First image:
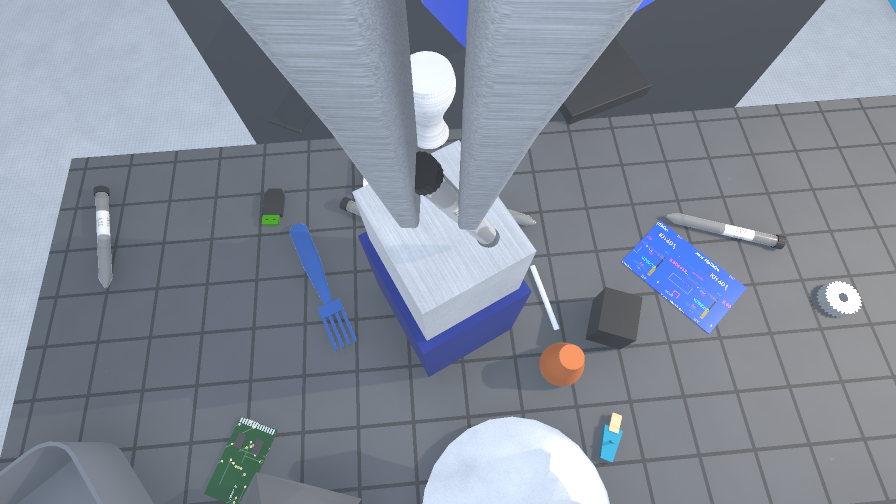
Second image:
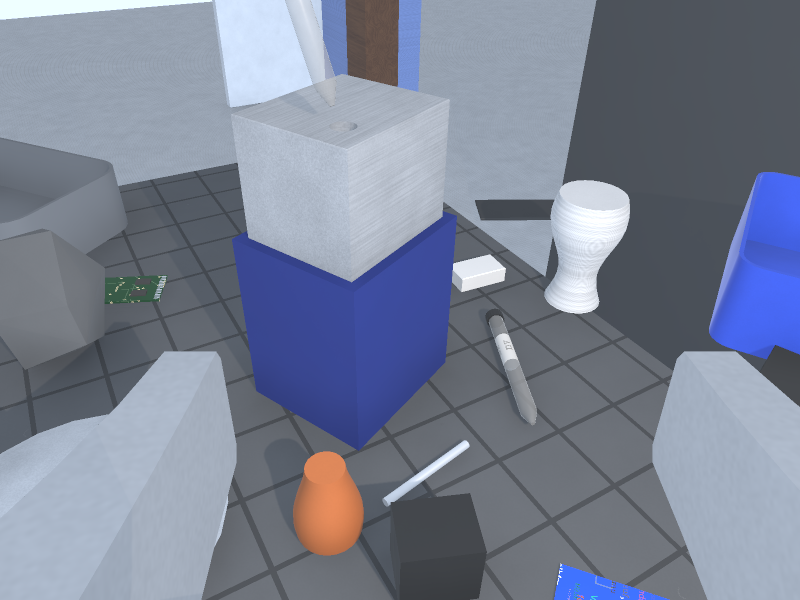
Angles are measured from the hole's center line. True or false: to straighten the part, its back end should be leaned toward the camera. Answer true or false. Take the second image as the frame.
true
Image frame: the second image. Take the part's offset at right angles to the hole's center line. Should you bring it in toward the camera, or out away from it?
Out away from it
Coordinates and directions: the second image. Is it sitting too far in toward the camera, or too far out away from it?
Too far in toward the camera
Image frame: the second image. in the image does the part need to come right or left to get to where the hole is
right
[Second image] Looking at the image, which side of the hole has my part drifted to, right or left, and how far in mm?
Left, 4 mm
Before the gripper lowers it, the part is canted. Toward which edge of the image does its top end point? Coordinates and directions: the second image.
Left
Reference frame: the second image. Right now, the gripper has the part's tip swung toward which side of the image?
Right
